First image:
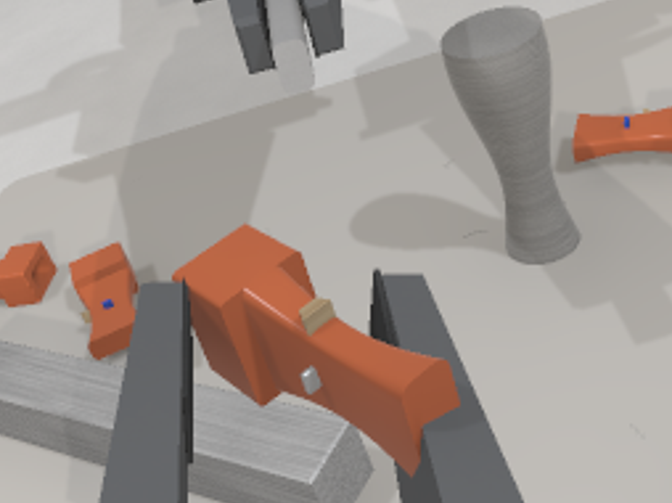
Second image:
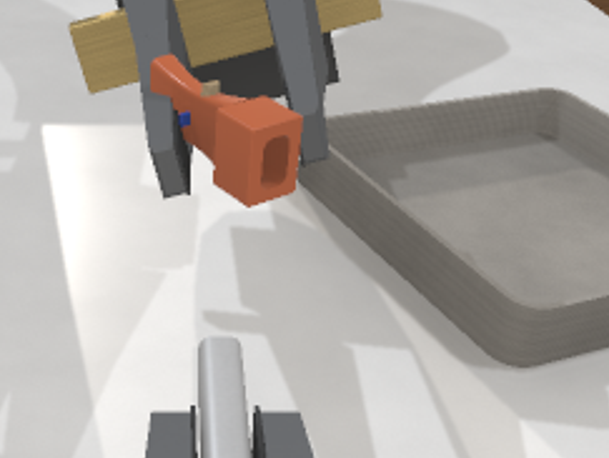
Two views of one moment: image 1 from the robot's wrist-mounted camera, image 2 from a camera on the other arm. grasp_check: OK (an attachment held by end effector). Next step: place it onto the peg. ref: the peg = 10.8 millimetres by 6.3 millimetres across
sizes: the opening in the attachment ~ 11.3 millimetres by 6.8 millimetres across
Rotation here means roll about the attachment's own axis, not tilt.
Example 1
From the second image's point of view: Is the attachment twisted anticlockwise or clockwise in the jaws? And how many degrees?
20° clockwise

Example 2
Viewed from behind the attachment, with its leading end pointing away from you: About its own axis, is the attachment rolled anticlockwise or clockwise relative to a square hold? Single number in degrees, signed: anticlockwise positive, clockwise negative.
20

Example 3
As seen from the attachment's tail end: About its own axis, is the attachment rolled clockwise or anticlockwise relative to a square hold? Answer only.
Anticlockwise
